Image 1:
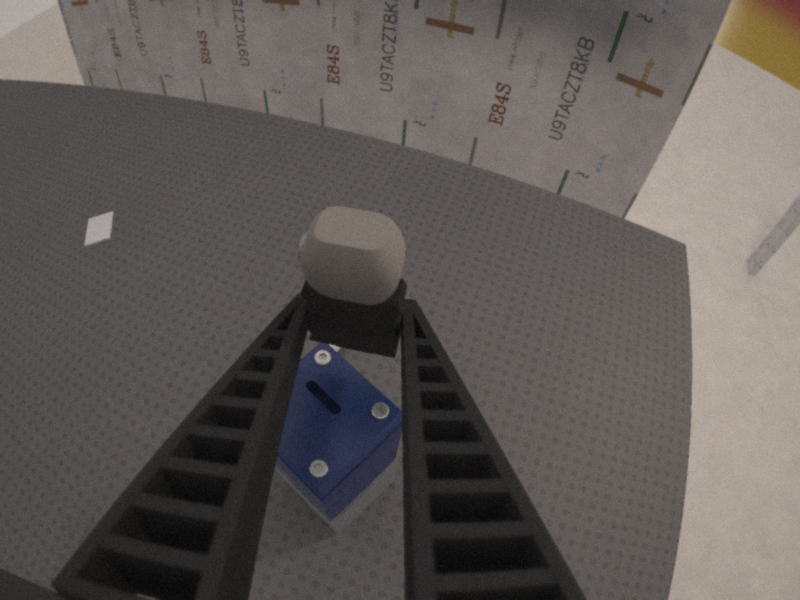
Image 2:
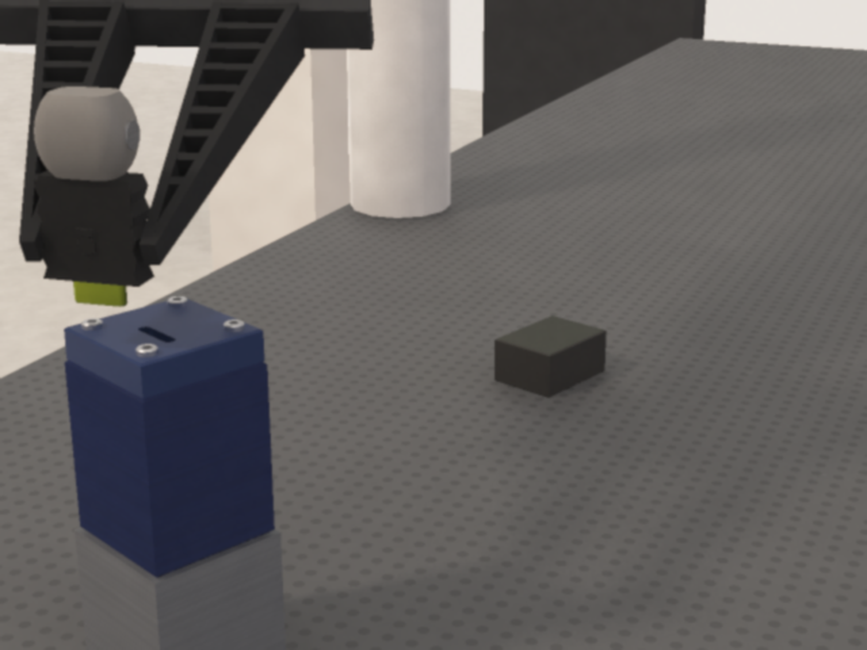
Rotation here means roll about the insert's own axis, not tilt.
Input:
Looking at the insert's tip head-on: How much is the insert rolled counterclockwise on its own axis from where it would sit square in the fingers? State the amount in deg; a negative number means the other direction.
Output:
+10
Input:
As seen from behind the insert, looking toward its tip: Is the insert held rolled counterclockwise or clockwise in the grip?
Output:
clockwise
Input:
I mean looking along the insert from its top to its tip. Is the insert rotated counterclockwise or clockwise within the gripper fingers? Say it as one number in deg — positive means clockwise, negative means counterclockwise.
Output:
+10
